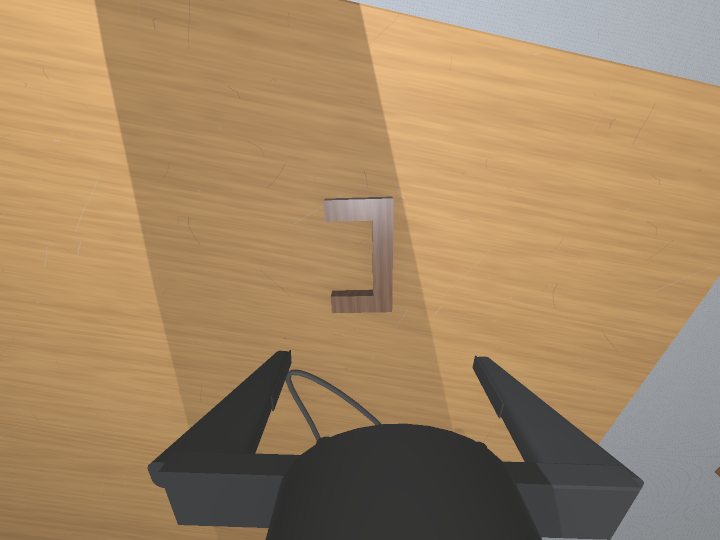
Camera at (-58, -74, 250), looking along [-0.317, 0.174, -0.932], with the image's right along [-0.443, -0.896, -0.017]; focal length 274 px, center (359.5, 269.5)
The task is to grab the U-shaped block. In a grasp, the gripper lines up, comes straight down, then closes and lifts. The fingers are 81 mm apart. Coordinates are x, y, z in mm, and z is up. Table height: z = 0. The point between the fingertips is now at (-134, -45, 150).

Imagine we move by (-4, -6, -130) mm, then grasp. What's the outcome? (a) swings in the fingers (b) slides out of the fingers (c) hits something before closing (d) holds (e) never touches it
e
